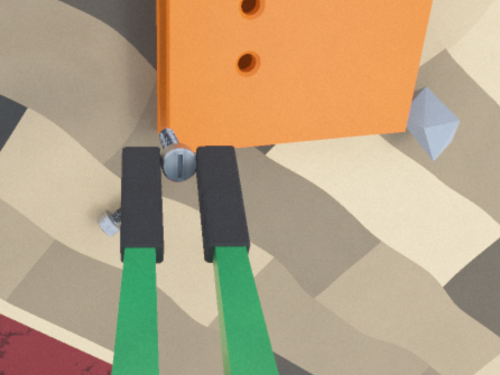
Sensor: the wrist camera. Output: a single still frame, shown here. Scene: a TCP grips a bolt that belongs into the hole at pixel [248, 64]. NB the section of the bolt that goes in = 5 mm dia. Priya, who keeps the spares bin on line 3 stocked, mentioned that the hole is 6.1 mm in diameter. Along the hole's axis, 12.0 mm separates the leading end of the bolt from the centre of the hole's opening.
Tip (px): (166, 135)
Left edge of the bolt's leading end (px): (158, 136)
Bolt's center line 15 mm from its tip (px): (173, 151)
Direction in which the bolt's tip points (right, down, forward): [-0.09, -0.35, 0.93]
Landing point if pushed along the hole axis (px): (158, 121)
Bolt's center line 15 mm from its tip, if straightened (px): (178, 156)

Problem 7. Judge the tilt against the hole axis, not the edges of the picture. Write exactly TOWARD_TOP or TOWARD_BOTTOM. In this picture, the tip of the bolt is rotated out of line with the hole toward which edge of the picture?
TOWARD_BOTTOM

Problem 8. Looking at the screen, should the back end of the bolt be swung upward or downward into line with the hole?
downward

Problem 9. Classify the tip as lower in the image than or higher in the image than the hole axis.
Lower

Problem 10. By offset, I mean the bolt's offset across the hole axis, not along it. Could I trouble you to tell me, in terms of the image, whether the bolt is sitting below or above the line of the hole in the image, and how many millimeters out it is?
Below, 17.4 mm

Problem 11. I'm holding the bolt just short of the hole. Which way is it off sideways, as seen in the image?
Left.

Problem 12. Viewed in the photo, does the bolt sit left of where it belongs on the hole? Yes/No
Yes

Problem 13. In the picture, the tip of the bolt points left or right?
right

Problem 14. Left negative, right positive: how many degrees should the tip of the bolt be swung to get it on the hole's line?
-5.2°
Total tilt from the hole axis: 8.0°
